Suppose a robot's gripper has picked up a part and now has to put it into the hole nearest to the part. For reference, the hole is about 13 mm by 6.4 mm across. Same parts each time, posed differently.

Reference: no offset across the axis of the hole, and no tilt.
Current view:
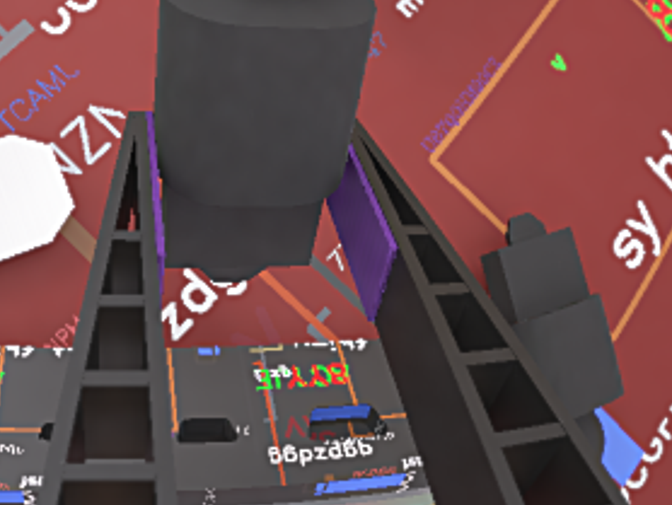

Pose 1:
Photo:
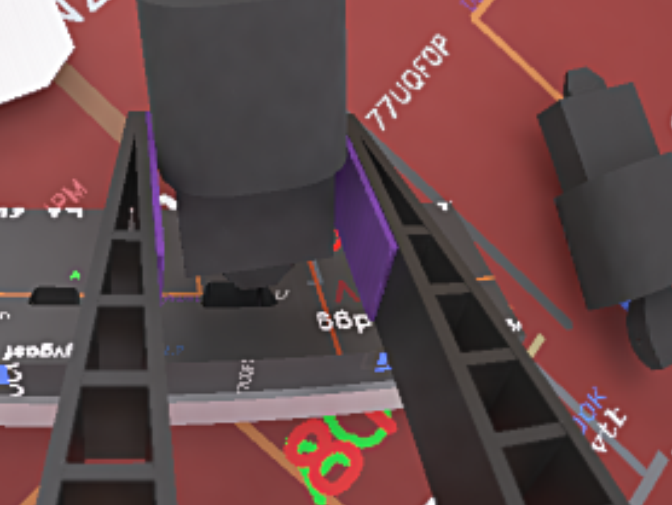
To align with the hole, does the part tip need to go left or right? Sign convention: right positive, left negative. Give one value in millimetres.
-2.9

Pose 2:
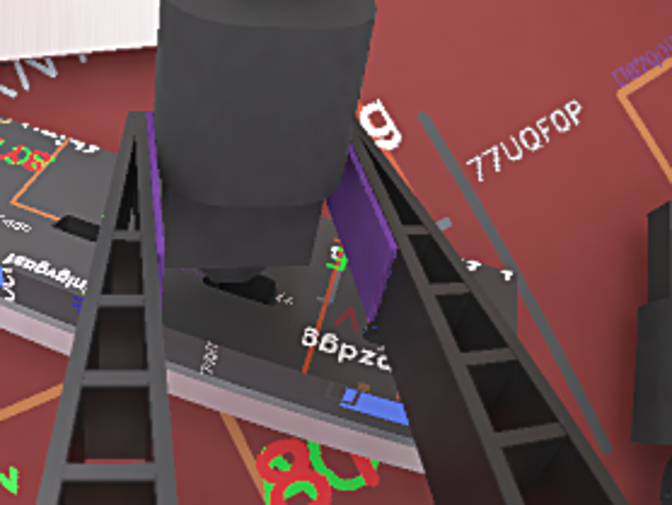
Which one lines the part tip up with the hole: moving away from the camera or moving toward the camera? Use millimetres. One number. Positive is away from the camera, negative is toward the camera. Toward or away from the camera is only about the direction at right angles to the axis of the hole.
-0.4
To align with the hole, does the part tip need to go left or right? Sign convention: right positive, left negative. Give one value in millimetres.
2.5

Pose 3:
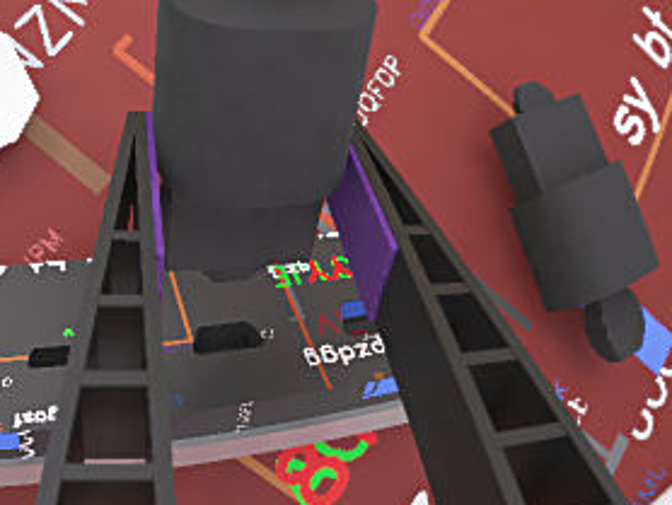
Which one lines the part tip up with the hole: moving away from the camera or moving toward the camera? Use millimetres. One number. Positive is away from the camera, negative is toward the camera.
-3.2
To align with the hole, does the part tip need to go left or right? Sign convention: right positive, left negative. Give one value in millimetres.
1.3

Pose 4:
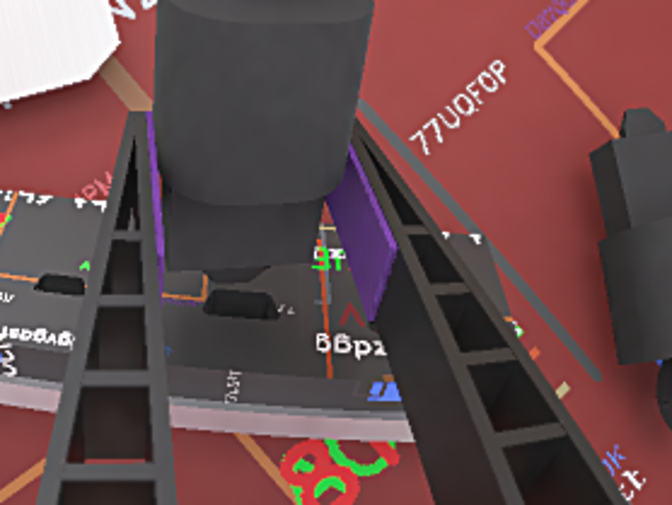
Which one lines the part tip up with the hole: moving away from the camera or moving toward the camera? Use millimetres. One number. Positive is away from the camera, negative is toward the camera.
-3.1
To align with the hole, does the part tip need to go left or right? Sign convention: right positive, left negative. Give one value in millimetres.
2.3

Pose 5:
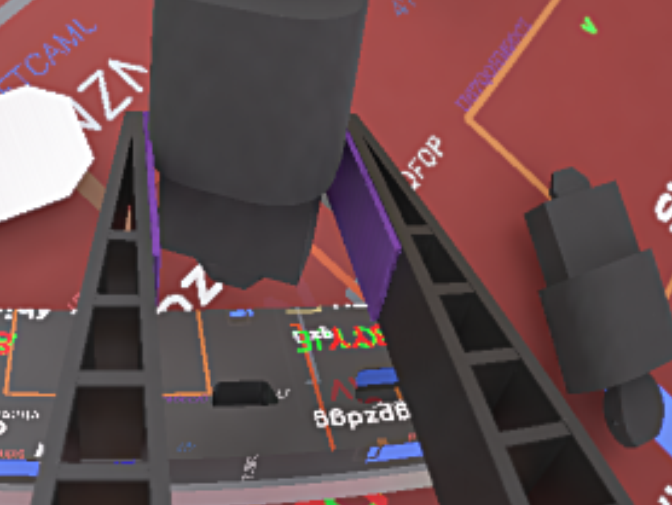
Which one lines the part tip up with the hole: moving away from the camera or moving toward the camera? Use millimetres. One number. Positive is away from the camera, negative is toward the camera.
-1.1
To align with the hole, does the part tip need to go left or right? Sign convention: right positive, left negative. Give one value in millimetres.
5.2

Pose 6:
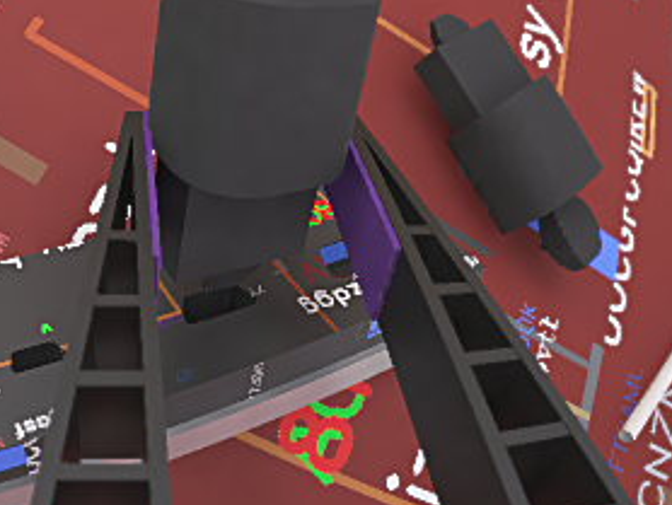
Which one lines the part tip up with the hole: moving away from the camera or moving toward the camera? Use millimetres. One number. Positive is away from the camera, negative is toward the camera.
-3.1
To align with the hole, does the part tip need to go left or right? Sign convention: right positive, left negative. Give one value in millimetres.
-0.4

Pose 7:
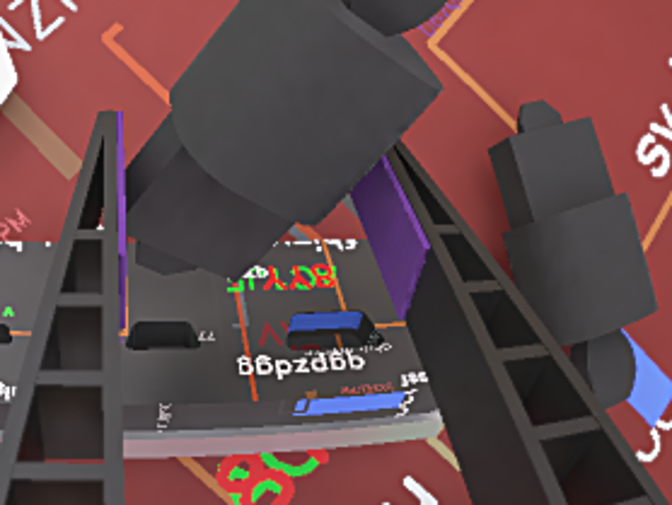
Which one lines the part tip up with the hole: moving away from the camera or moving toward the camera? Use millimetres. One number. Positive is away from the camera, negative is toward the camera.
-2.8
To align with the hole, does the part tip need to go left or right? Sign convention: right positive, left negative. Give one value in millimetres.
2.9
